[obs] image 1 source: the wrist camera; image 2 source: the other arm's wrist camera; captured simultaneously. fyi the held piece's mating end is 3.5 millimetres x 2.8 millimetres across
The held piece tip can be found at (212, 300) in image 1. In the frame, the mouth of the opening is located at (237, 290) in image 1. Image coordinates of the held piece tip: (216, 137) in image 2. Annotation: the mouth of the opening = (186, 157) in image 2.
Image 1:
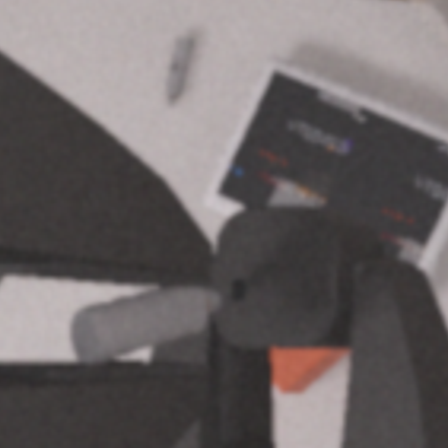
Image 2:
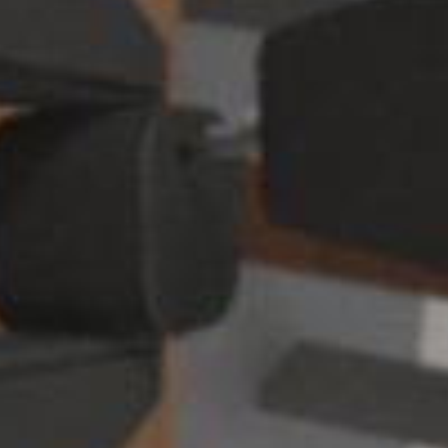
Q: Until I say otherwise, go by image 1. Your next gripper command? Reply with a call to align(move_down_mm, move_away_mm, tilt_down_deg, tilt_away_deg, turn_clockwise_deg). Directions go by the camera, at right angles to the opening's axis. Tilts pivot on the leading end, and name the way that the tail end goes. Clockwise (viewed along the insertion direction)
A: align(-2.0, -1.8, -12, 0, -3)
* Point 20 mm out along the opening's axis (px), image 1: (163, 283)
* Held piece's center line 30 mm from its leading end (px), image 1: (88, 336)
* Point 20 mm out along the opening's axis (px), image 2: (378, 153)
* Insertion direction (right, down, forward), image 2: [-0.88, 0.00, 0.48]
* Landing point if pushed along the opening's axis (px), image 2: (178, 138)
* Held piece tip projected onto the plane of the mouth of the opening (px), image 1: (226, 301)
